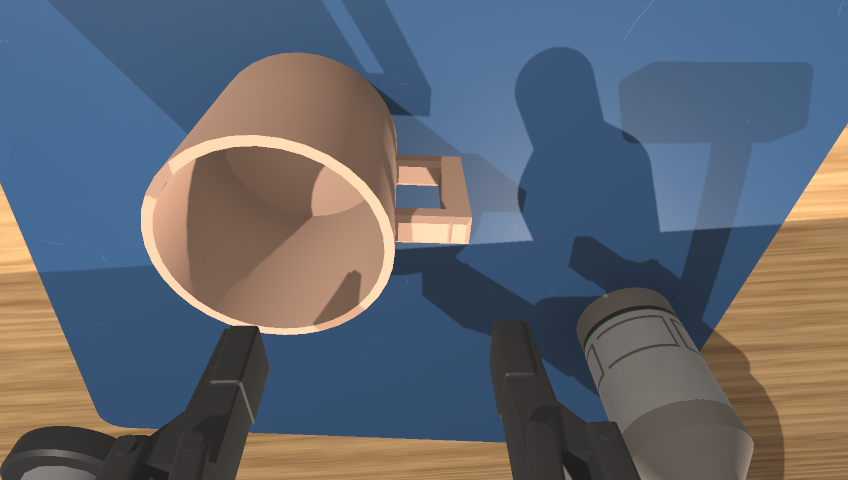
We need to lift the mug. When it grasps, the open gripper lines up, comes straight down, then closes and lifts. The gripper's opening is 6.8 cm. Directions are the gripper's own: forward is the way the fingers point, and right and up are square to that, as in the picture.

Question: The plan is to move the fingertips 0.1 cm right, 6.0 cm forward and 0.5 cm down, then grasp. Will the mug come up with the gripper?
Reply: Yes.

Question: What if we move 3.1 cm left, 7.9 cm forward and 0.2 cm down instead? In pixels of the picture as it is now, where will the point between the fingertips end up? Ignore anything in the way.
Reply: (312, 209)

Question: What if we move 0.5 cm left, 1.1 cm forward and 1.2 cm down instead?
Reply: (365, 343)
